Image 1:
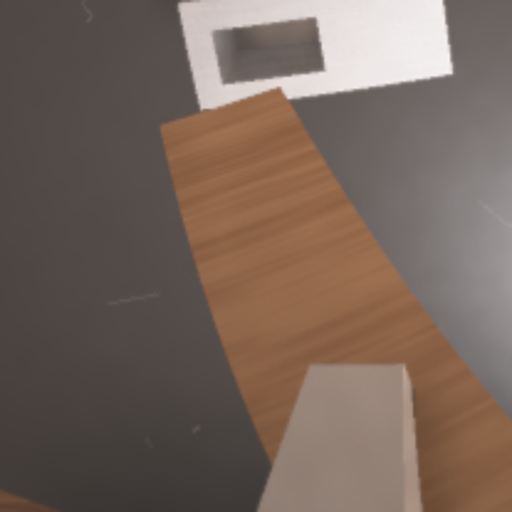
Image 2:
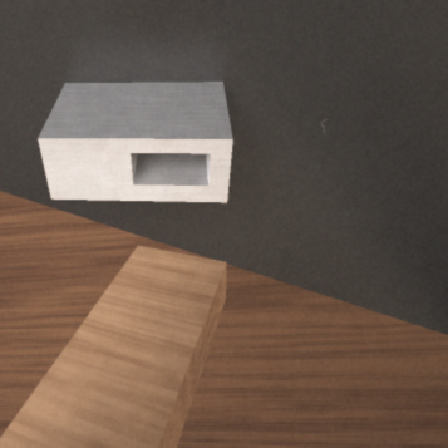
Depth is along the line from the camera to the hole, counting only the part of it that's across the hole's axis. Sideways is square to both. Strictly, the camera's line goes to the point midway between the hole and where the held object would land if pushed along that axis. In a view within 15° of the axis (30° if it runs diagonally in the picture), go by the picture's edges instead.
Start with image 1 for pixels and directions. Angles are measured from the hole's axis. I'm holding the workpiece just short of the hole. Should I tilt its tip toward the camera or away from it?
Away from the camera.
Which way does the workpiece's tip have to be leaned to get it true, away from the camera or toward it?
Away
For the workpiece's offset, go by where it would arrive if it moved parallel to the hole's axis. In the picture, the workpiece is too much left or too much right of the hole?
Too much left
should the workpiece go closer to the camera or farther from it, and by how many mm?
closer to the camera, 3.2 mm
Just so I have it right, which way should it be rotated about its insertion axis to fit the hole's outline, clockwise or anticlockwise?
Clockwise
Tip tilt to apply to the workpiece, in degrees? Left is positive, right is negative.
-22°
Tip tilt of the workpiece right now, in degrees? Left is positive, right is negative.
+22°
